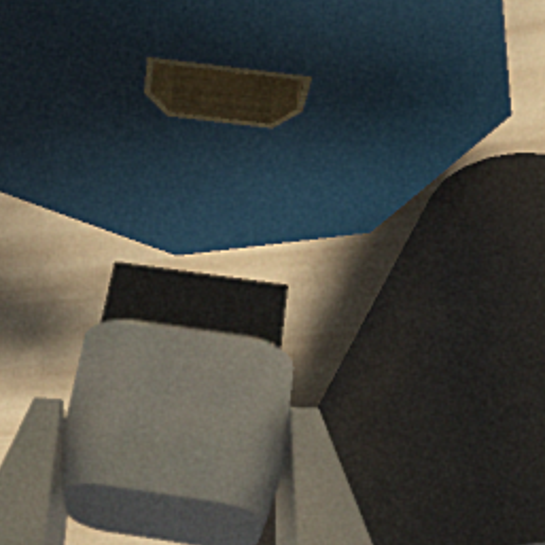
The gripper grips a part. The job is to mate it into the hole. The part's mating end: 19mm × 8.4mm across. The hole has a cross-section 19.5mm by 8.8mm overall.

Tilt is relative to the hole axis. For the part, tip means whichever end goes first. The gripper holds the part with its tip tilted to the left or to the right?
The tip is tilted to the right.

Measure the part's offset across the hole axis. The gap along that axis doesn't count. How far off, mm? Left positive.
1.4 mm

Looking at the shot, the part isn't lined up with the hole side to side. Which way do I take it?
Right

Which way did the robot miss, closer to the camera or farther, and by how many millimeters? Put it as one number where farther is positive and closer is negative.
-2.5 mm

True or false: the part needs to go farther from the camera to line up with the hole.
True

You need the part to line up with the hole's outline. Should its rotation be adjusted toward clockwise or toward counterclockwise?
It should be adjusted toward clockwise.
